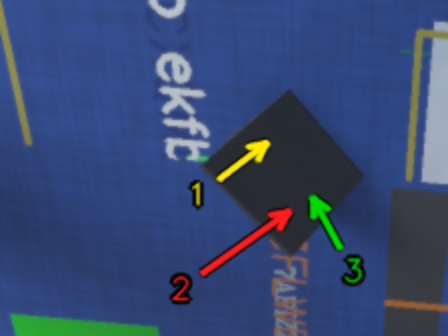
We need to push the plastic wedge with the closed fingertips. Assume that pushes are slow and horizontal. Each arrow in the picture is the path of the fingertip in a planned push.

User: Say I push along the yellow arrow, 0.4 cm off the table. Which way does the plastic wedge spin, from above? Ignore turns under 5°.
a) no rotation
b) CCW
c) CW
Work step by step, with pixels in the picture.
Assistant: The push goes from [220, 178] to [266, 143].
In the picture, it goes mostly right.
The center of mass is at [285, 171]. Projected to the push's height, it's at [292, 161].
The push's line passes above the center of mass.
Pushing right, above the center of mass, turns it clockwise.
Answer: c
